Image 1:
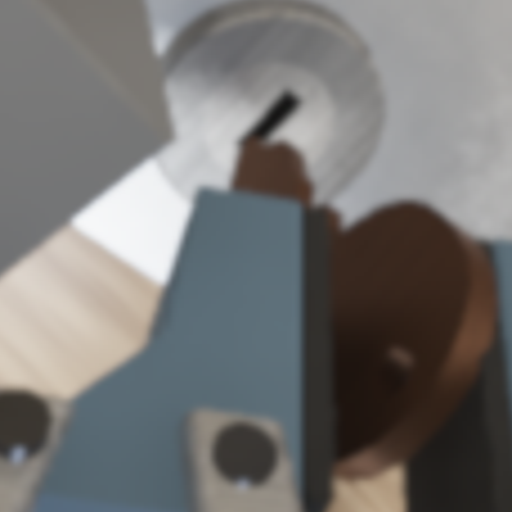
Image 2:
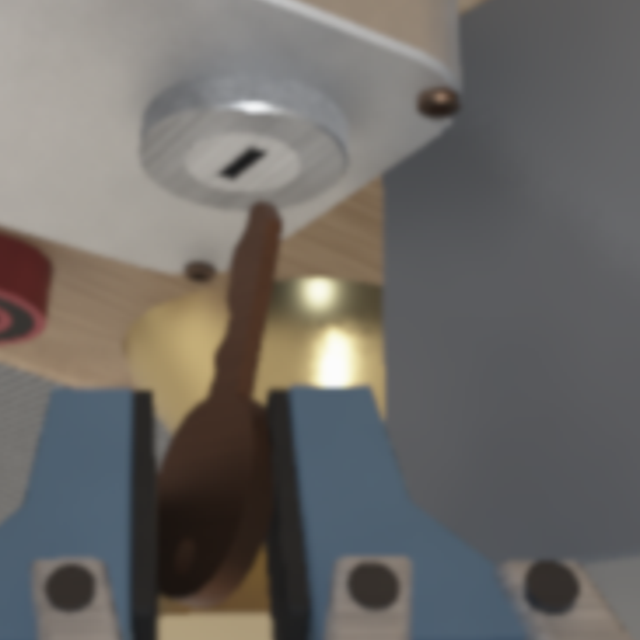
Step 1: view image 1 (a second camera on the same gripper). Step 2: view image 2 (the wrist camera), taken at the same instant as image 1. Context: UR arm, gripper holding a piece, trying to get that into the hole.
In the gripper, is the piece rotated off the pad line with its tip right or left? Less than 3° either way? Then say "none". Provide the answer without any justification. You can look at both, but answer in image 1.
Left
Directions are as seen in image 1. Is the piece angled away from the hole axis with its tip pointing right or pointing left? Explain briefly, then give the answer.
Tip at [251, 148]
30 mm back along its center line: [357, 308]
If it were straight, that would be at [307, 330]
The difference has a component of 54.5 px right
At about 12.19 px/mm, that's 54.5 / 12.19 = 4.5 mm
Its tail end leans asin(4.5 / 30) = 9° that way, so its tip points left
Answer: Left
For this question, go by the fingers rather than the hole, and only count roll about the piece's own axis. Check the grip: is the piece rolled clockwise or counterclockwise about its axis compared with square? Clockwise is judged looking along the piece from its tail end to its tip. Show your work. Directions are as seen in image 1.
Across its tip, its midline runs from [244, 157] to [259, 139]
Square in the fingers, that would run from [249, 158] to [254, 137]
So it's rolled about 28° clockwise
Answer: Clockwise
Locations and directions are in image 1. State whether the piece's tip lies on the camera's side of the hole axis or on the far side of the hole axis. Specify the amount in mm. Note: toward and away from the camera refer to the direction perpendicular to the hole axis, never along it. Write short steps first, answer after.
Image 1: tip at [251, 148], hole at [269, 122]
Image 2: tip at [263, 205], hole at [242, 163]
Let g be the gap along the axis, d the offset away from image 1's camera, and s the offset to the right in image 1
s ≈ -2.4 mm
In image 1 it looks 1.8 mm out along the axis: 0.51 g + 0.86 d + 0.01 s = 1.8
In image 2 it looks 4.7 mm out along the axis: 0.86 g - 0.45 d + 0.24 s = 4.7
Solving: g = 5.5 mm, d = -1.2 mm
Answer: Camera's side, 1.2 mm
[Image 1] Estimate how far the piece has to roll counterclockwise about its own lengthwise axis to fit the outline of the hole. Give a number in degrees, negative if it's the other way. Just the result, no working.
-1
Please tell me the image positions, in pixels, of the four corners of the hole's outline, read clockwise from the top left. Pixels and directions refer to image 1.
[286, 87], [304, 101], [252, 157], [233, 143]
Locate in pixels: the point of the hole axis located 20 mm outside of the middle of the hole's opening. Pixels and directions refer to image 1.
[304, 229]
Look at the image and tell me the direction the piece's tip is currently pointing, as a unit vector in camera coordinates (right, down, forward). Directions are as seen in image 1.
[-0.29, -0.34, 0.90]
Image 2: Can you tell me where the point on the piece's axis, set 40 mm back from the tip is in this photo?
[198, 553]
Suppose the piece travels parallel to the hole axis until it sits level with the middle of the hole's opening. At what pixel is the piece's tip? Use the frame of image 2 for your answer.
[265, 163]
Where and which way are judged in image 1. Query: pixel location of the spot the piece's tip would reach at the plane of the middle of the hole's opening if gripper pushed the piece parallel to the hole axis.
[243, 120]
